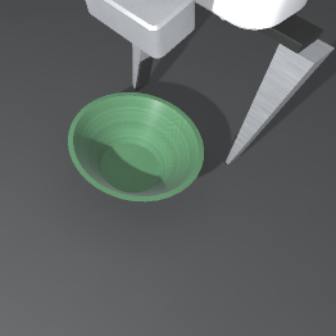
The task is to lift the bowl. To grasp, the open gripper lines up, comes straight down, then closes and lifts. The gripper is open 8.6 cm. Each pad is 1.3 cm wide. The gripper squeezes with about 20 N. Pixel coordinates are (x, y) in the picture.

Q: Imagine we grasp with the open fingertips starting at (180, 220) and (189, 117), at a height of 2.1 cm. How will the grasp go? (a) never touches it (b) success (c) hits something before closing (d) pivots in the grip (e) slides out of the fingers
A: e
